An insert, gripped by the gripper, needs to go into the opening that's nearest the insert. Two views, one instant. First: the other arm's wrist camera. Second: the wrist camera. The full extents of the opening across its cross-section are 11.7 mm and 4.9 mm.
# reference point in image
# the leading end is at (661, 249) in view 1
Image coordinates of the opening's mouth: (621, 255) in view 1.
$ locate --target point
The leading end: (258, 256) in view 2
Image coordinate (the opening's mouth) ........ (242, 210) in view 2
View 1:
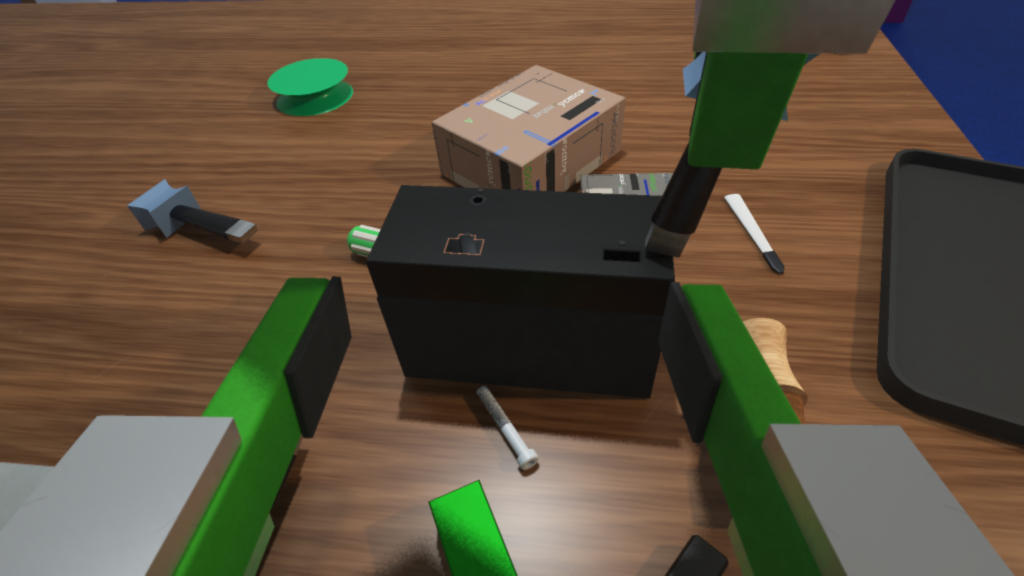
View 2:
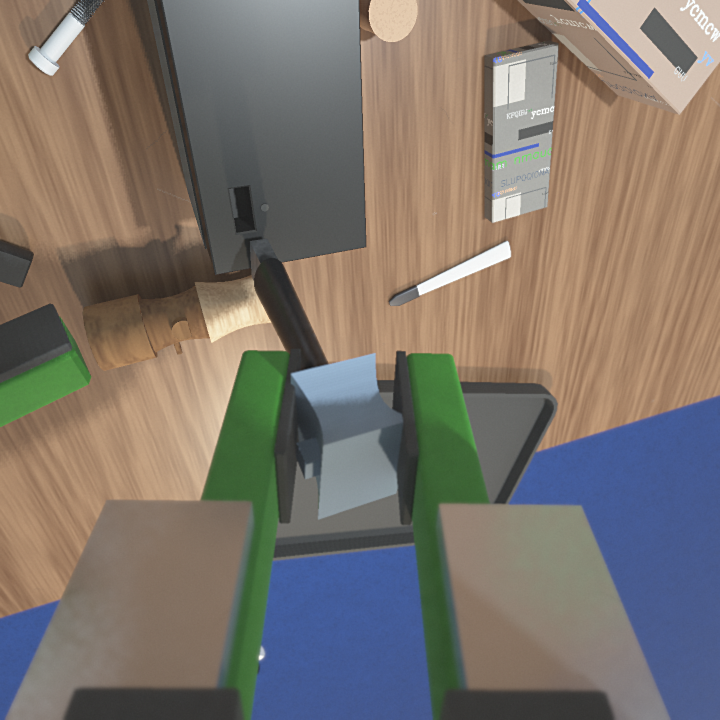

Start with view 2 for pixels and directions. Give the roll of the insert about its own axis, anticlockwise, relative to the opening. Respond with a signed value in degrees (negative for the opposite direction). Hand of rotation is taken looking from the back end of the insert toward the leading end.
-3
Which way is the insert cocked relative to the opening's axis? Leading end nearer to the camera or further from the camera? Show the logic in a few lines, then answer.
Leading end at (258, 256)
50 mm back along its center line: (324, 392)
If it were straight, that would be at (306, 360)
The difference has a component of 40.1 px further from the camera
At about 3.7 px/mm, that's 40.1 / 3.7 = 10.8 mm
Its back end leans asin(10.8 / 50) = 12° that way, so its leading end points nearer to the camera
=> Nearer
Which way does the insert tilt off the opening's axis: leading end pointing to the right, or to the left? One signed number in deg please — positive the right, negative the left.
-1
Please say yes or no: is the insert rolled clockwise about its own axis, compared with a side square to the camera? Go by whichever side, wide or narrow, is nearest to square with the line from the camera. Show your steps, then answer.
Across its leading end, its midline runs from (250, 258) to (266, 255)
Square to the camera, that would run from (251, 260) to (266, 253)
So it's rolled about 19° clockwise
=> Yes
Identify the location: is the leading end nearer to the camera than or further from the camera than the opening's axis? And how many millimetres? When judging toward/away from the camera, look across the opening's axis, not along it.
Further, 12.9 mm
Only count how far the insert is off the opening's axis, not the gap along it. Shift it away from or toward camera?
Toward
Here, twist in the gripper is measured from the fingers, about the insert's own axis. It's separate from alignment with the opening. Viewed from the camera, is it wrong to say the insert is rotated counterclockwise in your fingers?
Yes
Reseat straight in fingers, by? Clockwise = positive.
-4°
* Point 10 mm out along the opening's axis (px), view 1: (624, 232)
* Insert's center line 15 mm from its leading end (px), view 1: (678, 213)
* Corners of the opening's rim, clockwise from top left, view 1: (604, 249), (639, 251), (640, 261), (603, 259)
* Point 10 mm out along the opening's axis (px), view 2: (249, 225)
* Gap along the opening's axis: 1.5 mm
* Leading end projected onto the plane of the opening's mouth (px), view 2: (257, 254)
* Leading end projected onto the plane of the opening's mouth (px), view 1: (661, 252)
